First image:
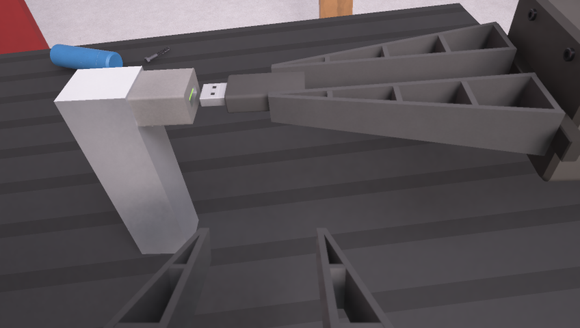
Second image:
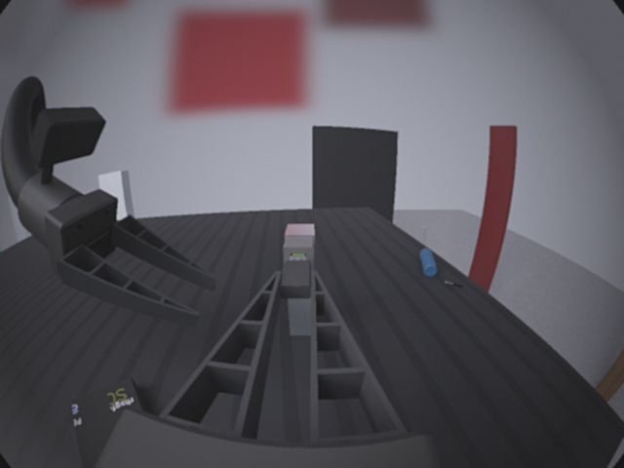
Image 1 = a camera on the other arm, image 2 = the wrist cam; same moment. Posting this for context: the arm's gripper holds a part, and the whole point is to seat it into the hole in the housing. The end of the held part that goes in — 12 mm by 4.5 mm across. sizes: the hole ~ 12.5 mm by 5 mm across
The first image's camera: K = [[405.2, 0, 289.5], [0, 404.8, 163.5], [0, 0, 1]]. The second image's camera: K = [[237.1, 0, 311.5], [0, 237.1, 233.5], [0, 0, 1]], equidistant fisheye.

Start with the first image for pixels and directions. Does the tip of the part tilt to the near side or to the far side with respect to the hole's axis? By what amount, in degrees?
Near side, 1°
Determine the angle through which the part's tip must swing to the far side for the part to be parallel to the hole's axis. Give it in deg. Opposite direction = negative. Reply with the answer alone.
+1
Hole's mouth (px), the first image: [193, 95]
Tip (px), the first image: [202, 95]
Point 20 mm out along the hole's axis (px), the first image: [235, 93]
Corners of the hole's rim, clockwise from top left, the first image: [194, 83], [196, 92], [191, 108], [189, 99]
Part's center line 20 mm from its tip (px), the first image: [245, 92]
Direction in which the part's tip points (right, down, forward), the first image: [-1.00, 0.04, 0.05]
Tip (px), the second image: [298, 258]
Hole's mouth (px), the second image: [298, 256]
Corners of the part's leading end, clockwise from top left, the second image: [290, 256], [305, 255], [305, 261], [290, 261]
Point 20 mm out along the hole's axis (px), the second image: [297, 267]
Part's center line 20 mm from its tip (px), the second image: [297, 270]
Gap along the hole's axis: 0.4 cm
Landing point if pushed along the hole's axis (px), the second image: [298, 256]
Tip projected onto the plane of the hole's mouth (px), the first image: [193, 95]
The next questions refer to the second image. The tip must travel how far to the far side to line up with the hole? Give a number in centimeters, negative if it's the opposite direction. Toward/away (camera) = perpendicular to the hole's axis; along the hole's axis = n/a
0.0
